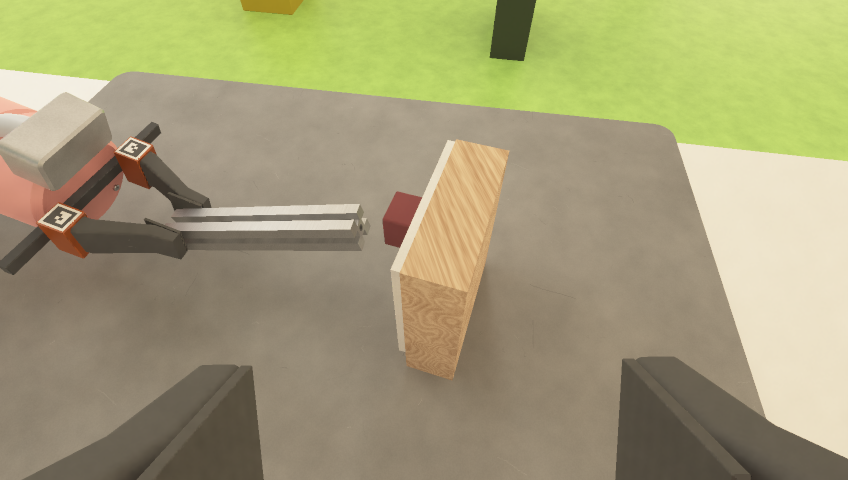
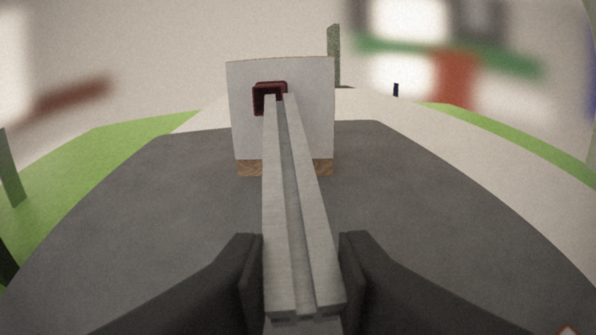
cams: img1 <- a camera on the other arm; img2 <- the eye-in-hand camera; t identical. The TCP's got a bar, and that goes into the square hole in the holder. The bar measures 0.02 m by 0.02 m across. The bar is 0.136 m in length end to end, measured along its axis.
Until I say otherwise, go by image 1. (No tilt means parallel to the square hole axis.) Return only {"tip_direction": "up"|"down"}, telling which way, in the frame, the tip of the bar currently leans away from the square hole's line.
{"tip_direction": "up"}

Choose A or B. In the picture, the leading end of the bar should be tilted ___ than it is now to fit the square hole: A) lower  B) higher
A

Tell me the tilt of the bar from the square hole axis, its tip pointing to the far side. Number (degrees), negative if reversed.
-7

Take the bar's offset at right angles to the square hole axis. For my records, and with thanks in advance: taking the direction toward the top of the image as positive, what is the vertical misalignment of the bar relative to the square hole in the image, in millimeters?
-10 mm

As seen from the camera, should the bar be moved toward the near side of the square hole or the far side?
far
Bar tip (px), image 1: [361, 227]
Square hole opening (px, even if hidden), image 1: [390, 217]
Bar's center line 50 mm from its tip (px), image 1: [287, 228]
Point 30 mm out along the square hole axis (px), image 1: [344, 205]
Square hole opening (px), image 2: [267, 100]
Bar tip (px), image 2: [279, 106]
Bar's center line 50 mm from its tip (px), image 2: [284, 144]
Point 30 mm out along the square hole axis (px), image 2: [260, 107]
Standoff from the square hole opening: 15 mm
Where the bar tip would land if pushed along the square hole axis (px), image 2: [281, 103]
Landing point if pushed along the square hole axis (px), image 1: [384, 233]
